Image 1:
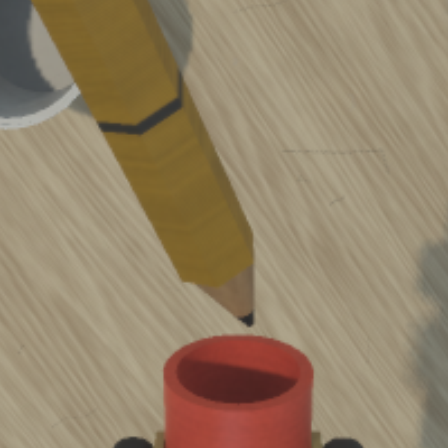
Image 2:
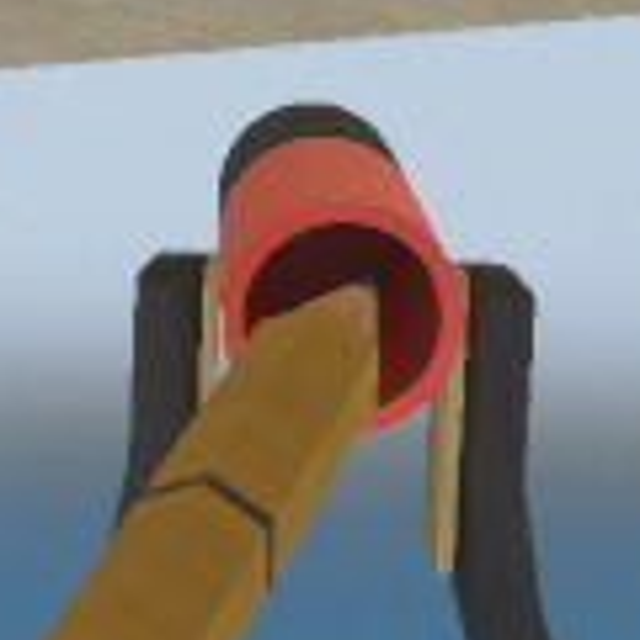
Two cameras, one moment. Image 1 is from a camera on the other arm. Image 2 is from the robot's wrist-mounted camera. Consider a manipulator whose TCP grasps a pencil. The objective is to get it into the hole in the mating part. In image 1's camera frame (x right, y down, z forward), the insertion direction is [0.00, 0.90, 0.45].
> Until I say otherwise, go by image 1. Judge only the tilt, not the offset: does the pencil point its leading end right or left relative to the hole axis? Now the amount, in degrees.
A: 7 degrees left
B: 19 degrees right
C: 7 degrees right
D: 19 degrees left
B
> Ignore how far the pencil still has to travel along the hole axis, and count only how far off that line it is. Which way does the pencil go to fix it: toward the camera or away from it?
Toward the camera, 3.8 mm.
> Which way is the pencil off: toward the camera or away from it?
Away from the camera, 3.8 mm.
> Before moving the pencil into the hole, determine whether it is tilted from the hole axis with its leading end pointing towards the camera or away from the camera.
Away
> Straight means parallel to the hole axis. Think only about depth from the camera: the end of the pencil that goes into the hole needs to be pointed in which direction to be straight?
Toward the camera
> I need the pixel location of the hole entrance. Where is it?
(238, 370)
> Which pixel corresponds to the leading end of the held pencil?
(250, 323)
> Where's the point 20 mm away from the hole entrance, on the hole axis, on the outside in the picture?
(238, 226)
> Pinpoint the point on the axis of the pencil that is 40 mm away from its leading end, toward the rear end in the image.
(131, 81)
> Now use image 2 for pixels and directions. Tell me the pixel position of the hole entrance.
(341, 319)
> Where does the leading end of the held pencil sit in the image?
(368, 283)
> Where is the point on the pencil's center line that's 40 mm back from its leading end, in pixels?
(192, 561)
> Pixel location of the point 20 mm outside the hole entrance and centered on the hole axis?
(354, 370)
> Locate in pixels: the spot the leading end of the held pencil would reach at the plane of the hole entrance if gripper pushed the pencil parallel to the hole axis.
(364, 273)
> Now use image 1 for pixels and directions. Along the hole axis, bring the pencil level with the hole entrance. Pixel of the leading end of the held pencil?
(250, 355)
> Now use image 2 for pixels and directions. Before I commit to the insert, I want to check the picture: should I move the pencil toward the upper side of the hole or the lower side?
Move it toward the lower side in the picture.
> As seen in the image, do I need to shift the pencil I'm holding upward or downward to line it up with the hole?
downward
